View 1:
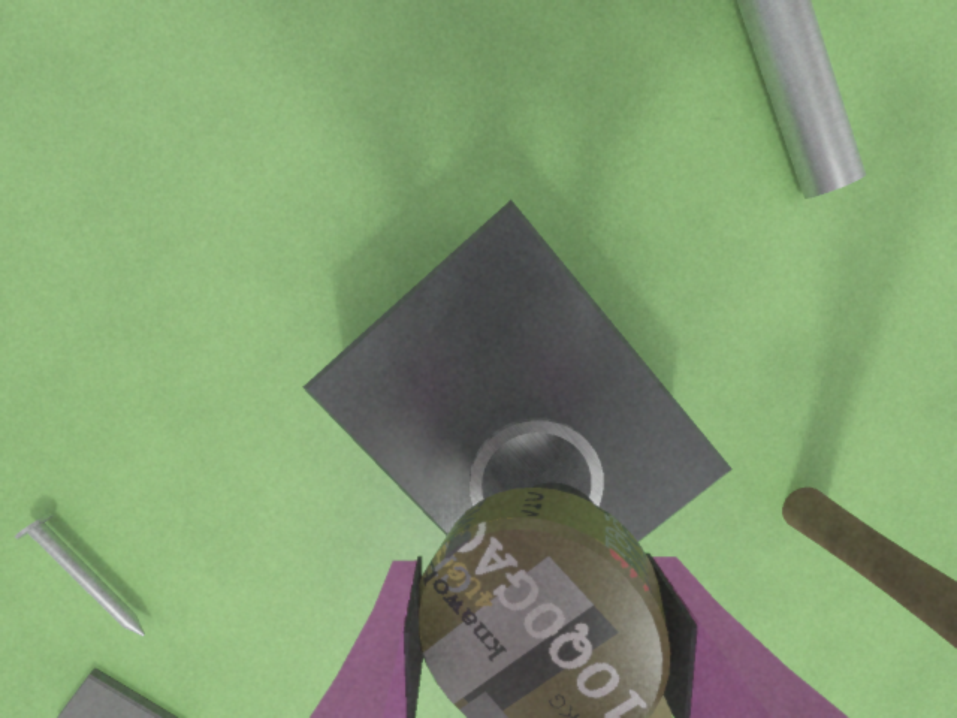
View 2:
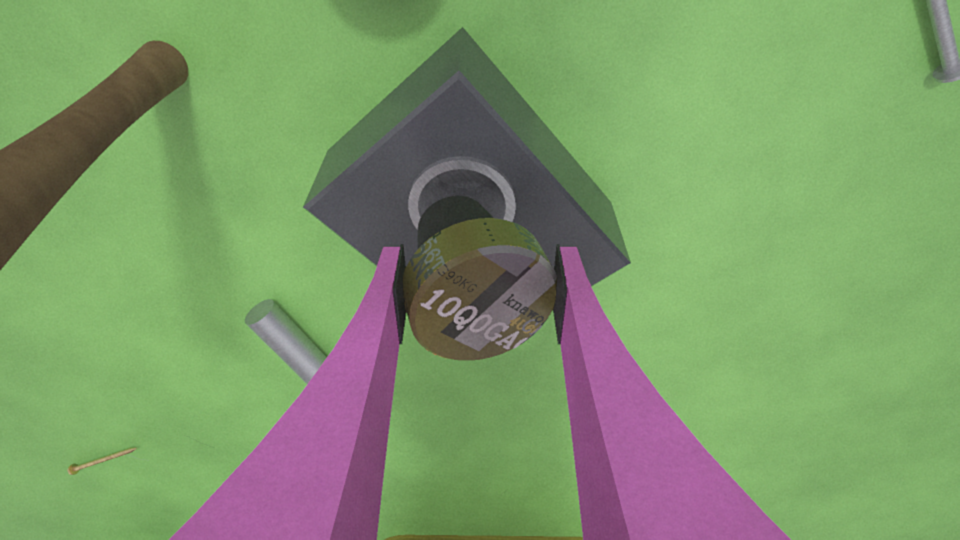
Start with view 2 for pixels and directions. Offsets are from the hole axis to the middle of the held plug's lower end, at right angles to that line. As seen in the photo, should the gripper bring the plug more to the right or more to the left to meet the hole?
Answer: It should bring it more to the right.

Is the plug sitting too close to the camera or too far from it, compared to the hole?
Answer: Too close

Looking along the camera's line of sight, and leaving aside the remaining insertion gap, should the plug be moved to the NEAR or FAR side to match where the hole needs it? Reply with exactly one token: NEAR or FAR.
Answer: FAR

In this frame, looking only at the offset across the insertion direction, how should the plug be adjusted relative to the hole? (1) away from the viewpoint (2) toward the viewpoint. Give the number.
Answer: 1

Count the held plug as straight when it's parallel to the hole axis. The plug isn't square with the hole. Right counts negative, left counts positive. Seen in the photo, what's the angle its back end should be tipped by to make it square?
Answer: 16°
